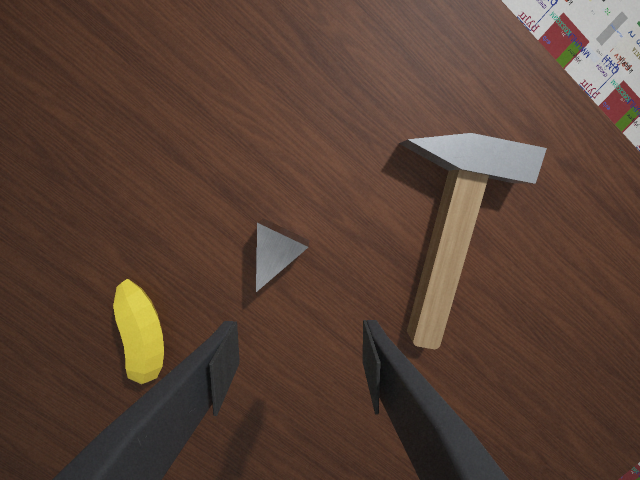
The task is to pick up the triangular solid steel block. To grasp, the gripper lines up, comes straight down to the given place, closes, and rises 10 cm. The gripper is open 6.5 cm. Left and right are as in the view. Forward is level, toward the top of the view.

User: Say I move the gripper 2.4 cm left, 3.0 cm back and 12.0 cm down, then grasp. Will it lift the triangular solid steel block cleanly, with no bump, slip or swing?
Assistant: No.

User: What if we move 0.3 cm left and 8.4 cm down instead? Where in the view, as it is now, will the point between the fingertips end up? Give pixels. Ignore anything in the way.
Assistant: [303, 287]

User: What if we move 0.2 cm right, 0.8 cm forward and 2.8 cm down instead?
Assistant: [306, 305]

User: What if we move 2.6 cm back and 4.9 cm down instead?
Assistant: [305, 339]

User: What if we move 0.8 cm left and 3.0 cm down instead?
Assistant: [291, 316]

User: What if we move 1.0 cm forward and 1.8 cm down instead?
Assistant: [302, 310]

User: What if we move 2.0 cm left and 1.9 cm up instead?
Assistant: [254, 362]

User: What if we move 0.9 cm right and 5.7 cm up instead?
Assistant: [318, 427]
